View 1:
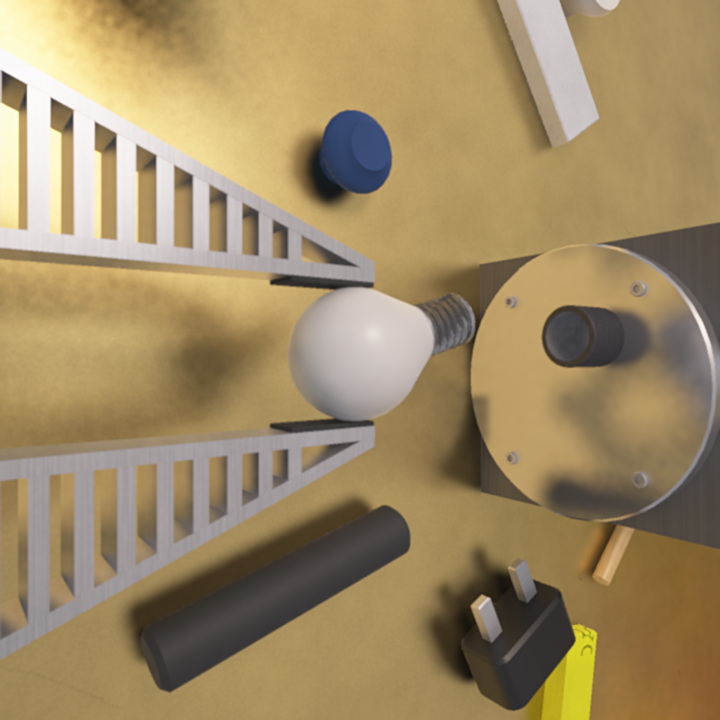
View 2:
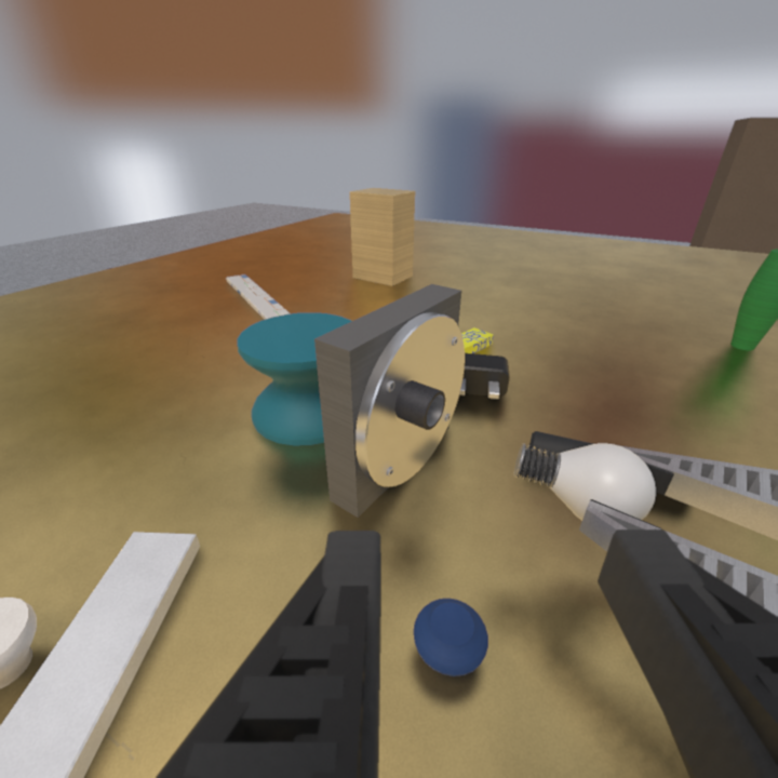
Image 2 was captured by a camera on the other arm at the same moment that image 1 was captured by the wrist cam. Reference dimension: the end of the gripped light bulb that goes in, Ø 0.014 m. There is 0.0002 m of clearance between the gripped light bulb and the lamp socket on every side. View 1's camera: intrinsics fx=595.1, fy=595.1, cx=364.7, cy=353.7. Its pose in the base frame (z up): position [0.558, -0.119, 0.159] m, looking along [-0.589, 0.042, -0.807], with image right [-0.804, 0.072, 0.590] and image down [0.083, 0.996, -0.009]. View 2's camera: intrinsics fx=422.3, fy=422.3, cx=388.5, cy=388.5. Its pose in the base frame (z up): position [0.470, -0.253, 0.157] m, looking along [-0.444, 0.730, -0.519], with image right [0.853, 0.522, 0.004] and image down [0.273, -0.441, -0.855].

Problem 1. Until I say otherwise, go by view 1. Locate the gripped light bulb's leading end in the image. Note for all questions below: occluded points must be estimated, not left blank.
[457, 318]
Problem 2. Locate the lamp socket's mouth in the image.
[566, 336]
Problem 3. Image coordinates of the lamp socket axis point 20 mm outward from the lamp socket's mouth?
[522, 335]
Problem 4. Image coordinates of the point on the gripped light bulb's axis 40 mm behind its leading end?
[325, 364]
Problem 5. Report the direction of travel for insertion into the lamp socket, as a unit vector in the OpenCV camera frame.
[0.81, 0.00, 0.59]
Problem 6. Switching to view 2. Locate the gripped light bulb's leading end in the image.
[518, 459]
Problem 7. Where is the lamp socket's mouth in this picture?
[435, 410]
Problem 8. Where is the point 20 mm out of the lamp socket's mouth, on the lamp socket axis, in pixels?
[477, 427]
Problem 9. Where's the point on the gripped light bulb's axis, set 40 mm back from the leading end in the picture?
[628, 492]
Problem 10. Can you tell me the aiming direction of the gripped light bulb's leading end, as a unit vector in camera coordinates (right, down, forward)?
[-0.94, -0.26, 0.23]
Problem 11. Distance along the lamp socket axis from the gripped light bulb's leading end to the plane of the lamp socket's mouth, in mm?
39.8 mm
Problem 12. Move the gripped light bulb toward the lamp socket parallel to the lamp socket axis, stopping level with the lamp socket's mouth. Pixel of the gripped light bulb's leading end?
[429, 423]
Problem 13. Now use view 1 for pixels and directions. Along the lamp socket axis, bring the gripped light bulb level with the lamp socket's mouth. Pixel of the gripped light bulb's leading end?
[553, 323]
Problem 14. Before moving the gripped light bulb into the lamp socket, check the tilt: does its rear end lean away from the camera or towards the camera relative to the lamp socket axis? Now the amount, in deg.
away, 5°
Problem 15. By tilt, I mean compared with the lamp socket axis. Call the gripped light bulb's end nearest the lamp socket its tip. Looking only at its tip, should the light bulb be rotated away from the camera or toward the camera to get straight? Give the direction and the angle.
Away from the camera, 5°
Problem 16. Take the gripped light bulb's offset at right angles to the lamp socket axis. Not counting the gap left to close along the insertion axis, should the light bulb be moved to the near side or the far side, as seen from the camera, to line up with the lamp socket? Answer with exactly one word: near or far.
near
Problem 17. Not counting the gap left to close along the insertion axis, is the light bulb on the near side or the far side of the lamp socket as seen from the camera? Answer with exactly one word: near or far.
far
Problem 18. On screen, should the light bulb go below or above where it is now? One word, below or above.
below
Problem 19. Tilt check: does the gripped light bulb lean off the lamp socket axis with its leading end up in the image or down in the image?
up
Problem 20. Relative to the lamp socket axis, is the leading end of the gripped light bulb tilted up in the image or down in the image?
up
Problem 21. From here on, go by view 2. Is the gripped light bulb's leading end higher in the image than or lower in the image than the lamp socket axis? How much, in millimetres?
lower, 6.1 mm
